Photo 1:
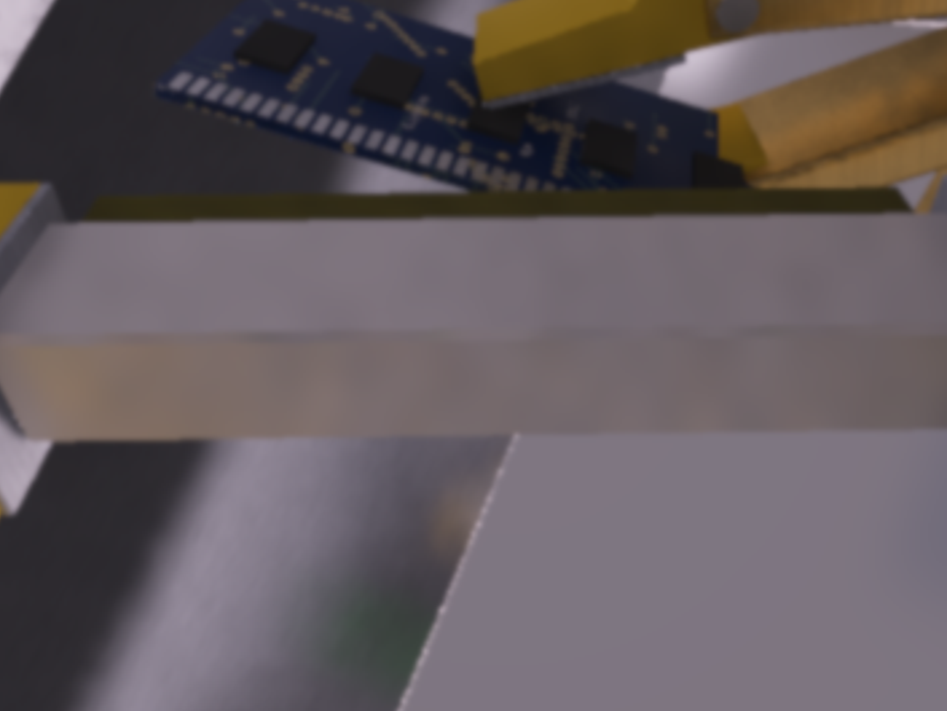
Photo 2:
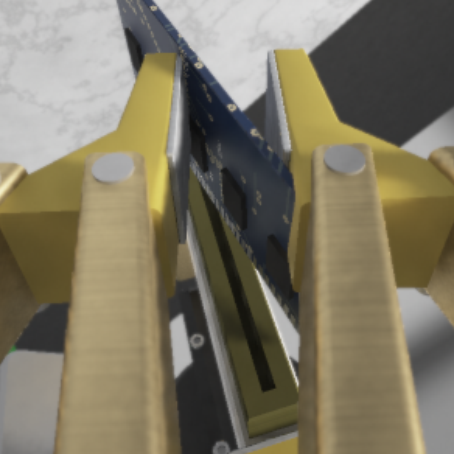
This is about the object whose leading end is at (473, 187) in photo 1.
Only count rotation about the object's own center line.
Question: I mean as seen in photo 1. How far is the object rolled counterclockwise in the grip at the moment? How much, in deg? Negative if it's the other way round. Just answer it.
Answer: -28
